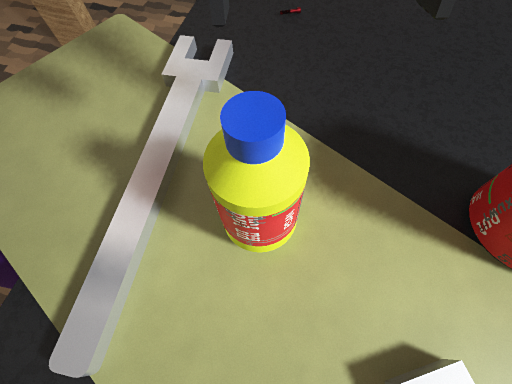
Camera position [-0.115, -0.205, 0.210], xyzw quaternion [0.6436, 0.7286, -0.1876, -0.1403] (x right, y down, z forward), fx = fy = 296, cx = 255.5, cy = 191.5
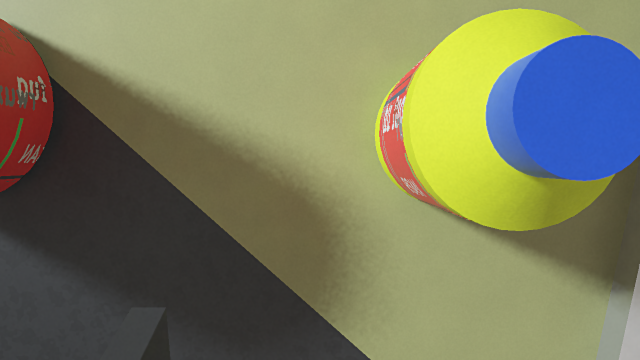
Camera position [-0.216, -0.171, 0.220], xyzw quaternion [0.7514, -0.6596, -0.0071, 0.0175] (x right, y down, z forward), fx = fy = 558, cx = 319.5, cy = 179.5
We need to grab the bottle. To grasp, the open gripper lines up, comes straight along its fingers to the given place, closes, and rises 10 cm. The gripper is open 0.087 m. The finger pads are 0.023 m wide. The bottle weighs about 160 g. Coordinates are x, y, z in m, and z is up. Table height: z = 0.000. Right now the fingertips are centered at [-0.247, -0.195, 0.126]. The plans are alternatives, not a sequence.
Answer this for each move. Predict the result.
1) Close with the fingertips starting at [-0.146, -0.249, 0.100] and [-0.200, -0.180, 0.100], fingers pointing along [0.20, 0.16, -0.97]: It slips out as the fingers close.
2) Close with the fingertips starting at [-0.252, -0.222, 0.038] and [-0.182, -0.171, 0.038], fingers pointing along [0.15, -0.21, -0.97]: It slips out as the fingers close.
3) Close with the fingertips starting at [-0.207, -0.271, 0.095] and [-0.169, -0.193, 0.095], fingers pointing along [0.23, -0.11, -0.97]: It's held firmly, and lifts cleanly.
